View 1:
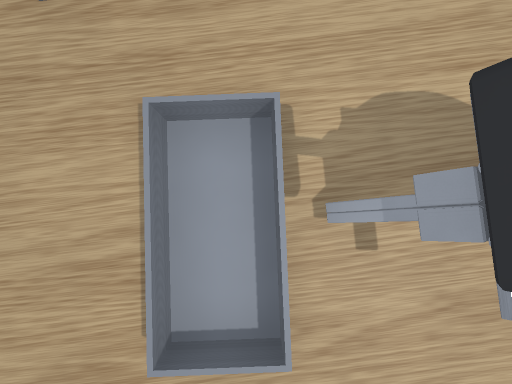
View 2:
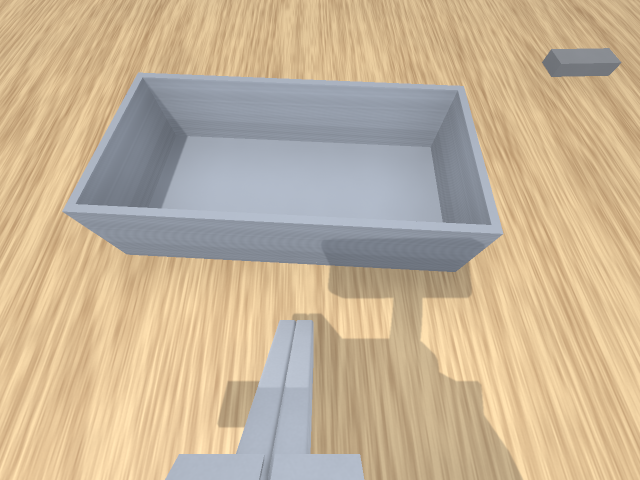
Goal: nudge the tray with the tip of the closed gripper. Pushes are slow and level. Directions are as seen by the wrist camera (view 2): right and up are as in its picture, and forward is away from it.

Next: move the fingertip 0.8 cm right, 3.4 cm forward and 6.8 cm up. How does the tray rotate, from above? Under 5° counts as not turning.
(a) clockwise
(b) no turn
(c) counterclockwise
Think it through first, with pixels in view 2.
The push goes from (296, 342) to (314, 205).
In view 2, it goes mostly up.
The center of mass is at (295, 178). Projected to the push's height, it's at (295, 184).
The push's line passes right of the center of mass.
Pushing up, right of the center of mass, turns it counterclockwise.
Answer: c

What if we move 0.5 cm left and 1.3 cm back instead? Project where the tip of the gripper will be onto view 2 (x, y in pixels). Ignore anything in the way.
(281, 355)

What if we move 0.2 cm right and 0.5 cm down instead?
(300, 353)
